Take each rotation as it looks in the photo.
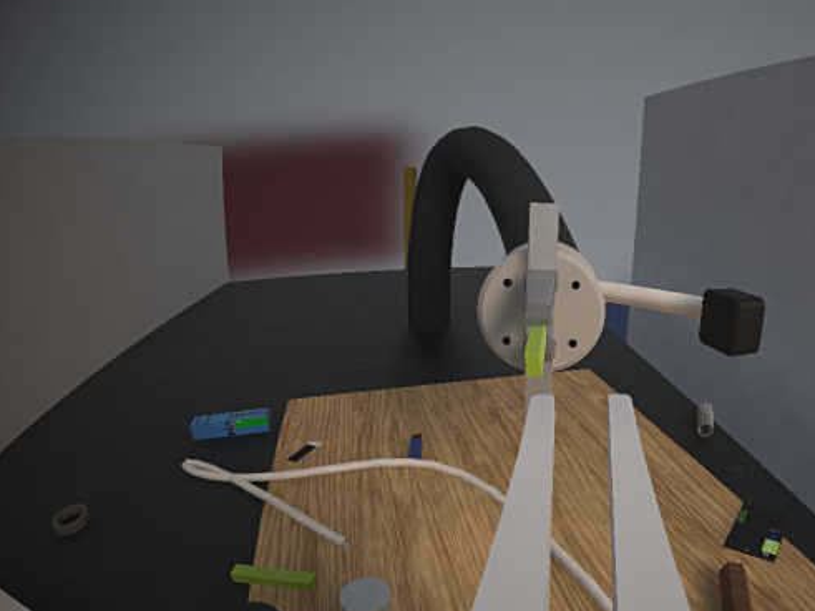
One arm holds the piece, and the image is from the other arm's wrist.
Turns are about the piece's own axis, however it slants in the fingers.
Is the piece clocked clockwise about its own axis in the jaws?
no
